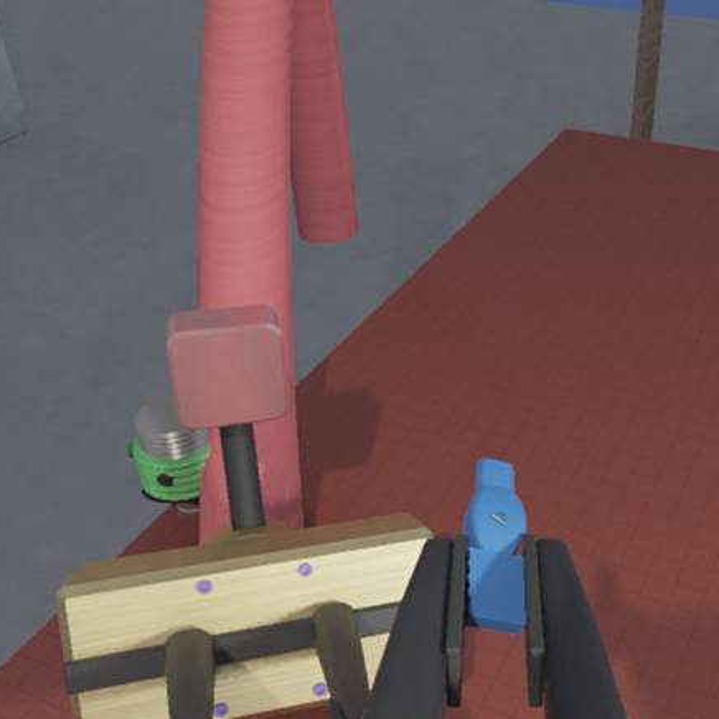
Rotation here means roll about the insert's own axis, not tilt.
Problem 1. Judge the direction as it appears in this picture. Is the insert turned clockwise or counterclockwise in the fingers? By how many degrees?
Clockwise, 17.2 deg
